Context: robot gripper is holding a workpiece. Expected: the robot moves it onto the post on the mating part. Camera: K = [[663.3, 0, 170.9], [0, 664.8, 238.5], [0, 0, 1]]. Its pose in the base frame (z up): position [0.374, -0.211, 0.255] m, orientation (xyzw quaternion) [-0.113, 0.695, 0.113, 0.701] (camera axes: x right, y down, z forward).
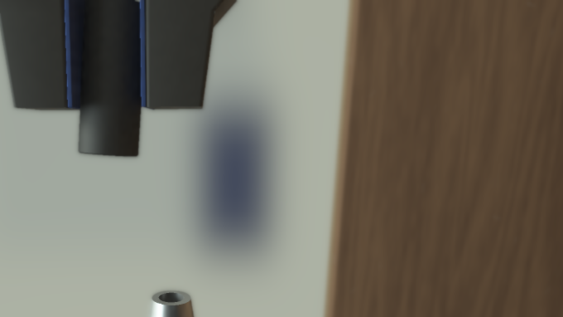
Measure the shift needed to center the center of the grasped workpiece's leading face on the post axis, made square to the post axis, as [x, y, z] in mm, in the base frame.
[-29.0, -0.4, -11.3]
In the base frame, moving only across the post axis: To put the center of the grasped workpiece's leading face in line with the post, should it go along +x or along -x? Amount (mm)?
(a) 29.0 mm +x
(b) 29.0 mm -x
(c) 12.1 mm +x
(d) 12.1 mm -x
b
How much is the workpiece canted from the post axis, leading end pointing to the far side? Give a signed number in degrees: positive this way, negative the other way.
-9
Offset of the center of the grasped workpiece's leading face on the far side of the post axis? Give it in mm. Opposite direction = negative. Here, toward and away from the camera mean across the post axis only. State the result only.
29.6
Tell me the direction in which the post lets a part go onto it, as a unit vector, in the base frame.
[-0.01, 1.00, 0.00]
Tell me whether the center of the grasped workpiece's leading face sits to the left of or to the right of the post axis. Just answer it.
Left
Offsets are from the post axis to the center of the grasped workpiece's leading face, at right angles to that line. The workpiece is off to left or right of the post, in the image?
Left
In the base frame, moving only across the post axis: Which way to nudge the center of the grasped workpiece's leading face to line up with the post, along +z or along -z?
-z
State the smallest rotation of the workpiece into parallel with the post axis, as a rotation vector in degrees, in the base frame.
[-4, 0, -9]
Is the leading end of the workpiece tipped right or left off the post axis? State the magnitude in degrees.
Left, 5°
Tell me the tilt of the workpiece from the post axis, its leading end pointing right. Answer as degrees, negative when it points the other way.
-5
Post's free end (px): [171, 297]
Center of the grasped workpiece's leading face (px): [108, 155]
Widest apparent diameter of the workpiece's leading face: 61 px
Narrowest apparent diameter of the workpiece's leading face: 2 px
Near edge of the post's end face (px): [172, 305]
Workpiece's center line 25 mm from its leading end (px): [116, 7]
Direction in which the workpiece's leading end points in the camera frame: [-0.07, 0.99, 0.15]
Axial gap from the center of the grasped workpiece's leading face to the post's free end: 14.9 mm
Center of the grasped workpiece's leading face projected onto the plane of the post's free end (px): [110, 236]
